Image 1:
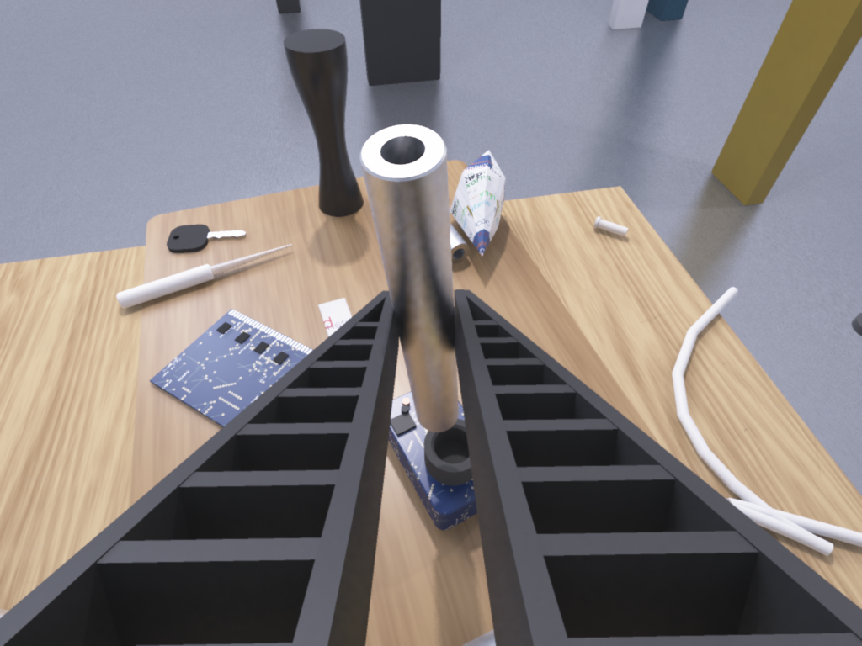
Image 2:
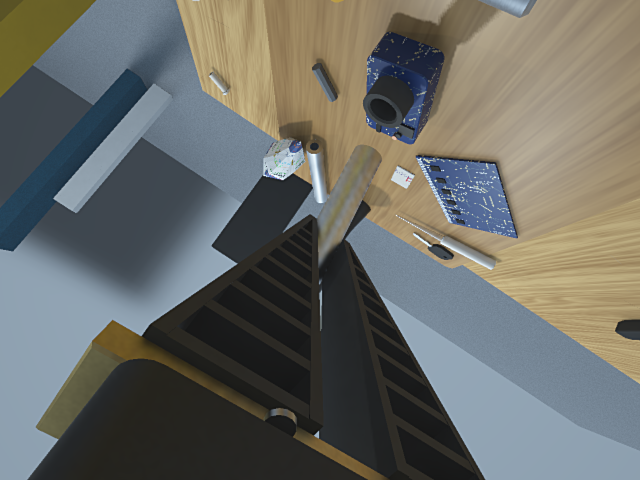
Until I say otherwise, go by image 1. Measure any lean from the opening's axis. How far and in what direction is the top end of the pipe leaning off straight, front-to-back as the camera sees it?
7° toward the camera
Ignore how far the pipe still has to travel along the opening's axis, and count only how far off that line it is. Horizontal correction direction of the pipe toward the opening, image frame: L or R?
R
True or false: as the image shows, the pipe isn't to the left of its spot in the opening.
False
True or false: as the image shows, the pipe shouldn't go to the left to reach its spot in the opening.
True
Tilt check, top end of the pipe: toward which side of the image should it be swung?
Right
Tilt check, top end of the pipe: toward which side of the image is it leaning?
Left
